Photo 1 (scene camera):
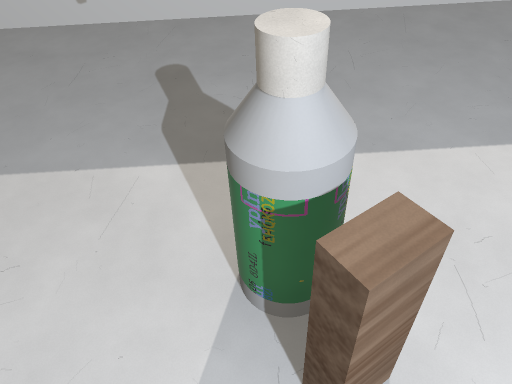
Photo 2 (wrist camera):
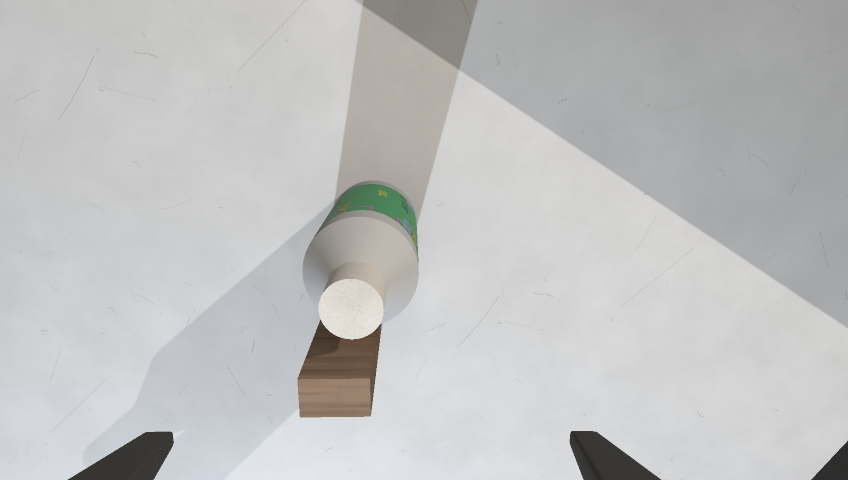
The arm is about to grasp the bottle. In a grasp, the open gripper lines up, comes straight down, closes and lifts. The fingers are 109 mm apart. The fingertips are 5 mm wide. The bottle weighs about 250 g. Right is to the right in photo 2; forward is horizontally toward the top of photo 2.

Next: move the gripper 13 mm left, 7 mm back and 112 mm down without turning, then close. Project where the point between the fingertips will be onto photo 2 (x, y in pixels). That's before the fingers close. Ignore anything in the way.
(360, 305)

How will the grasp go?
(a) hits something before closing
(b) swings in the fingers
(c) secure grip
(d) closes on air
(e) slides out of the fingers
c

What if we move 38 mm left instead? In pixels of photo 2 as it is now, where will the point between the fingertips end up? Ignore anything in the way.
(234, 439)

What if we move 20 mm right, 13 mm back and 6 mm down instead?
(443, 462)

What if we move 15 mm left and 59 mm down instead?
(342, 342)

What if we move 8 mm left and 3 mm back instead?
(345, 447)
